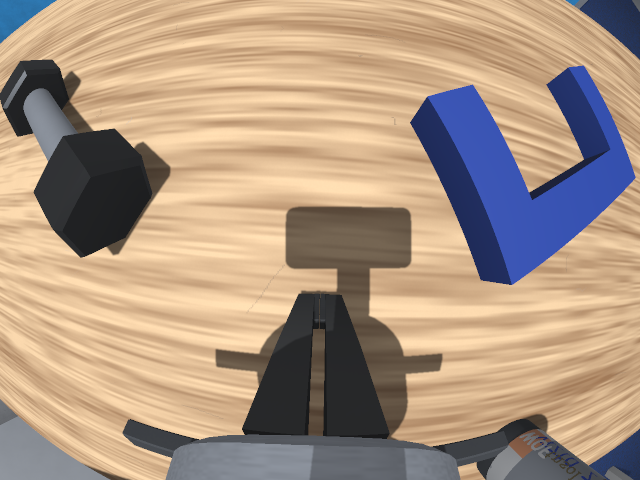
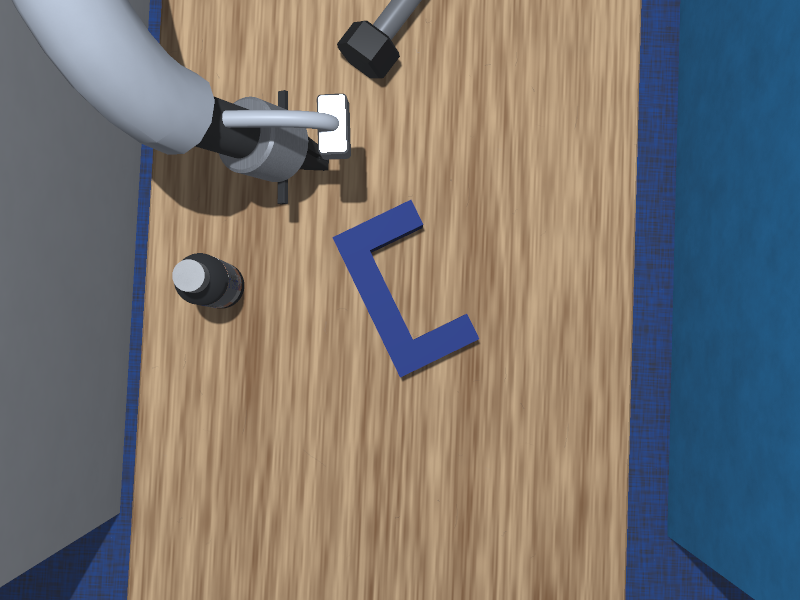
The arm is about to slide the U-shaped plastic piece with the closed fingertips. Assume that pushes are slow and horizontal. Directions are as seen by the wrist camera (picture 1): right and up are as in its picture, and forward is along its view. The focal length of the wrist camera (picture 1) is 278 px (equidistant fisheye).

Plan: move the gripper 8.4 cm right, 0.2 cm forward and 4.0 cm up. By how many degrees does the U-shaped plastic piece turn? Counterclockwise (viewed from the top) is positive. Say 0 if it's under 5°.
0

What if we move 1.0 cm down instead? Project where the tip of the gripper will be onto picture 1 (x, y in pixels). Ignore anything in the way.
[320, 320]

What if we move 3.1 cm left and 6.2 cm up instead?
[249, 157]

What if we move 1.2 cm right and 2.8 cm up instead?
[348, 231]

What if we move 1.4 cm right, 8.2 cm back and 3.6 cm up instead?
[418, 161]

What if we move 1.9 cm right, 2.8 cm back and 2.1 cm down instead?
[372, 370]
